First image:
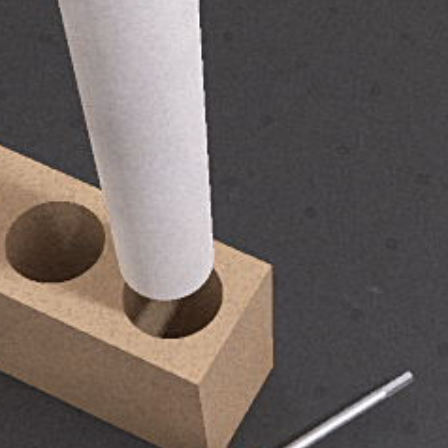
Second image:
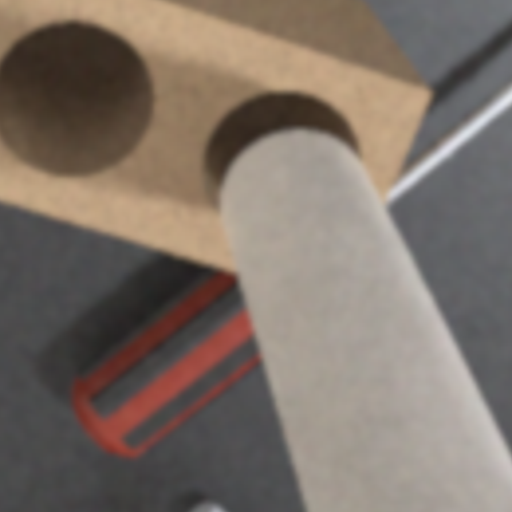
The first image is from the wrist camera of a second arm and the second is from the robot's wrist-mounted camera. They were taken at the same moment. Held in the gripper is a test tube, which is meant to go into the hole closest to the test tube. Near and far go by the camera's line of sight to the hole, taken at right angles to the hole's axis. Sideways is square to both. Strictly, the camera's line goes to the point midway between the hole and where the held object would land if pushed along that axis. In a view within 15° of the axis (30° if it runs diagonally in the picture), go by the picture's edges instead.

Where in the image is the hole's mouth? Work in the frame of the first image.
[172, 294]
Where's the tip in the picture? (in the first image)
[166, 260]
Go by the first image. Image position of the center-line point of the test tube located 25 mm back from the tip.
[158, 204]
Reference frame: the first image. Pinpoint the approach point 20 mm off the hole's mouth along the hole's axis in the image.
[165, 250]
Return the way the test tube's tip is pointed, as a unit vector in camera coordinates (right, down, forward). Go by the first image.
[-0.10, 0.45, 0.89]
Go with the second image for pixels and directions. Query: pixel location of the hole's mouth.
[282, 167]
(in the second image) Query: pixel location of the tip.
[294, 198]
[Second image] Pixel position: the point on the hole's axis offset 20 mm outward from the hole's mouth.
[300, 216]
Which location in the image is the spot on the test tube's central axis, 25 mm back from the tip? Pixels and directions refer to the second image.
[326, 278]
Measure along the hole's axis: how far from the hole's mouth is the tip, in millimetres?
14.7 mm
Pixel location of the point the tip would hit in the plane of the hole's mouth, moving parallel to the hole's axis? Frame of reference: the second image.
[280, 163]
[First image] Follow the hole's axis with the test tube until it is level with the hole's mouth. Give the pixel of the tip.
[172, 292]
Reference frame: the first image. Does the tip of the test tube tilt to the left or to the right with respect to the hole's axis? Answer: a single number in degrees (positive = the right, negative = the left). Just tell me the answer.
-1
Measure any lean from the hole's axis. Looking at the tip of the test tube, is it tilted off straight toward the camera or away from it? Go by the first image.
Away
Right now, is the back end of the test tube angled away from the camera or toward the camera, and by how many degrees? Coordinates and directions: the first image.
Toward the camera, 4 degrees
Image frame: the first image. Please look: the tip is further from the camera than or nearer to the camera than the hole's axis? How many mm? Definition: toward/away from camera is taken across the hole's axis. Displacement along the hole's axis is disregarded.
Further, 0.7 mm
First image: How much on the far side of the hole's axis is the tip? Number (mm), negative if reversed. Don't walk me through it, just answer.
0.7
